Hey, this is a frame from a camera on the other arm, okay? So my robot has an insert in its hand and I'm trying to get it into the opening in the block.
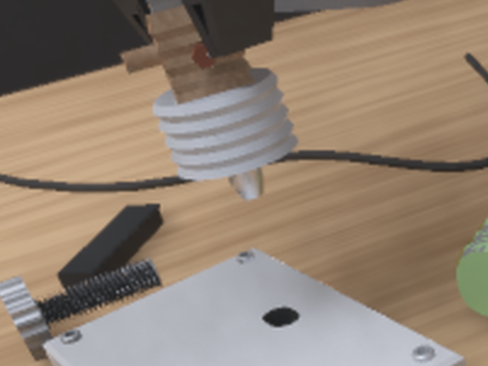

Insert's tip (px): [252, 194]
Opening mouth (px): [281, 316]
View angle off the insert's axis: 74.4°
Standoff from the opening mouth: 28 mm
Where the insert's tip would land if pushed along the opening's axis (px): [294, 319]
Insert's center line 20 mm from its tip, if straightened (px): [216, 88]

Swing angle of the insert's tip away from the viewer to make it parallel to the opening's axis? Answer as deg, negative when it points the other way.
3.4

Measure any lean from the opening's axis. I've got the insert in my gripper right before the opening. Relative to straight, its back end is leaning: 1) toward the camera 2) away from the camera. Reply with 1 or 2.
2

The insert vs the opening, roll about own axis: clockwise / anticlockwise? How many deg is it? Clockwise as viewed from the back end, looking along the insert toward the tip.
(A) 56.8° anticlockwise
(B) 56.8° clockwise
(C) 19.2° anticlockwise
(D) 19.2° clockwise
D
